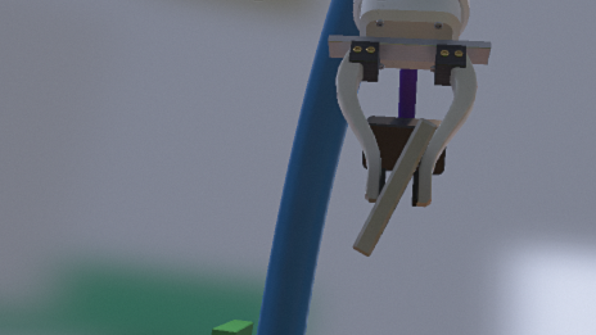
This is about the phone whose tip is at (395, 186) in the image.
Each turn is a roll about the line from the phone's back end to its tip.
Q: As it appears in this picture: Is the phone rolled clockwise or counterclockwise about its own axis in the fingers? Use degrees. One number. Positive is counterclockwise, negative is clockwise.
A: -24
